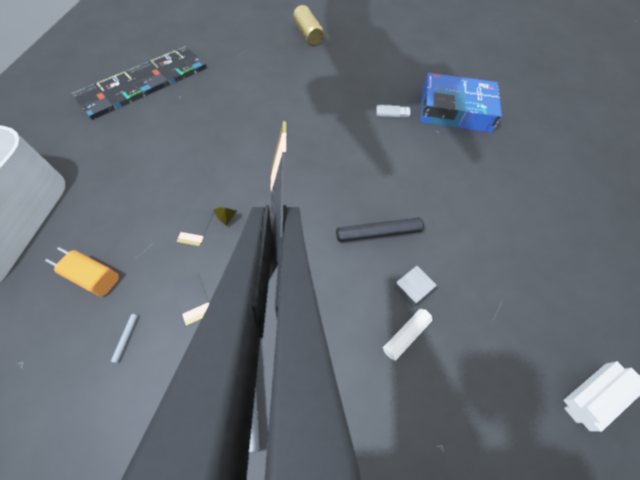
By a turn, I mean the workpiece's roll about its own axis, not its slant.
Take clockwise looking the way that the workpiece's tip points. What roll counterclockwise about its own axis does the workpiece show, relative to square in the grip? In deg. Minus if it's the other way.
-13.9
